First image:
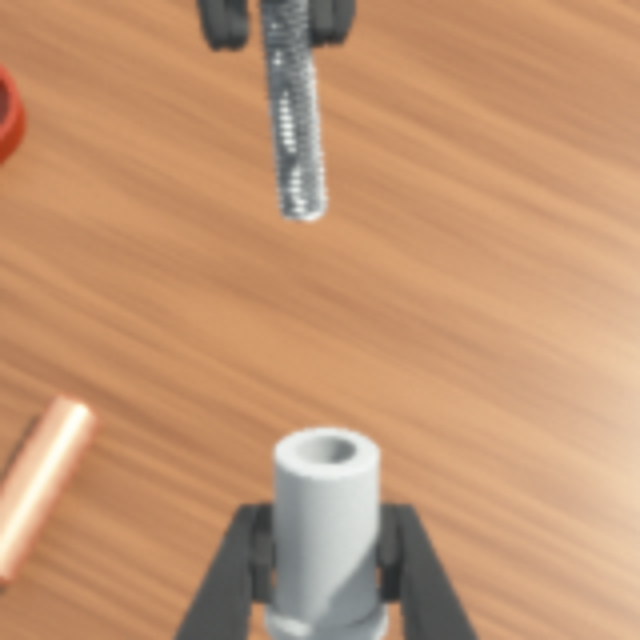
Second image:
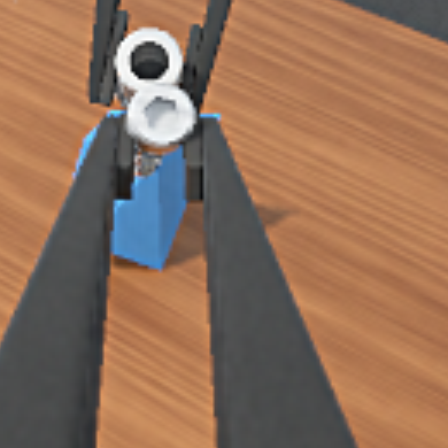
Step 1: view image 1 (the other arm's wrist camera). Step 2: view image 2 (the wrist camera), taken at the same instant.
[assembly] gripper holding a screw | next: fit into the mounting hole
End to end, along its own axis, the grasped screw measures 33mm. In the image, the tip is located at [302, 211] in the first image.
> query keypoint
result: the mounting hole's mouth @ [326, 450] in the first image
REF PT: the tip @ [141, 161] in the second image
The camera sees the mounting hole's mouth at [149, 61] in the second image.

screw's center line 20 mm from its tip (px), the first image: [287, 48]
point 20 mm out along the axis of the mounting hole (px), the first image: [326, 288]
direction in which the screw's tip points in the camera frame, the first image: [0.08, 0.80, 0.59]
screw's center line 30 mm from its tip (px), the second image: [159, 119]
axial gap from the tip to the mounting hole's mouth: 22.3 mm
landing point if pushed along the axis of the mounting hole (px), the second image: [142, 172]
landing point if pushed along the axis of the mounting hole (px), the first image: [304, 379]
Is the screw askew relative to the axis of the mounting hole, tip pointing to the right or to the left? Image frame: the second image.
left
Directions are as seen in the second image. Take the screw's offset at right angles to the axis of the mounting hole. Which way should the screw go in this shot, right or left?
It should go right.
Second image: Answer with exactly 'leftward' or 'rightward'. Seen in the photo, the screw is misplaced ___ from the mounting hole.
leftward
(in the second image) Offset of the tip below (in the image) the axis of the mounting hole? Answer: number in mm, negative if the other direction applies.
+20.8
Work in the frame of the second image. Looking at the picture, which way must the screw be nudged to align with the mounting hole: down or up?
Up
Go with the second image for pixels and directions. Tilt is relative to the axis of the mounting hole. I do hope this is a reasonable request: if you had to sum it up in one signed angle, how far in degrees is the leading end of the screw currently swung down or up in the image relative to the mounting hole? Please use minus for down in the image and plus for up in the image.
-5.9°
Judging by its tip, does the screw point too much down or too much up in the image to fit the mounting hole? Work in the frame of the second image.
down
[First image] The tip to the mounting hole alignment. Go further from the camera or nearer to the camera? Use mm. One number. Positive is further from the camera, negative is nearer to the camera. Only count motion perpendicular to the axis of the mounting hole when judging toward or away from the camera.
-20.6
